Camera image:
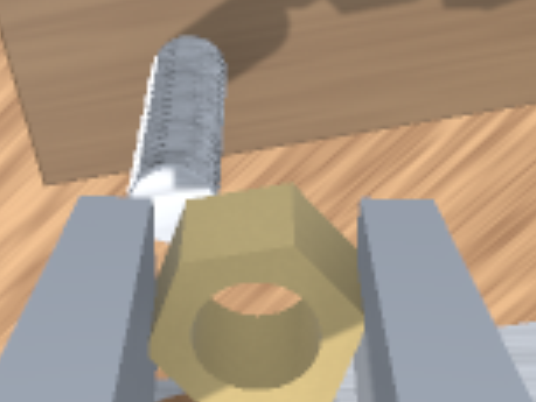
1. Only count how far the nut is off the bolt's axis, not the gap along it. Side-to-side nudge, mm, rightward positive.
-9 mm
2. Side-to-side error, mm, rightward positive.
9 mm
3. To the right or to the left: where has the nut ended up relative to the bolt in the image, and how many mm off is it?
To the right, 9 mm
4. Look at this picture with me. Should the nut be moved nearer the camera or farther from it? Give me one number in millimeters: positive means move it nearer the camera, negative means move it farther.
-7 mm
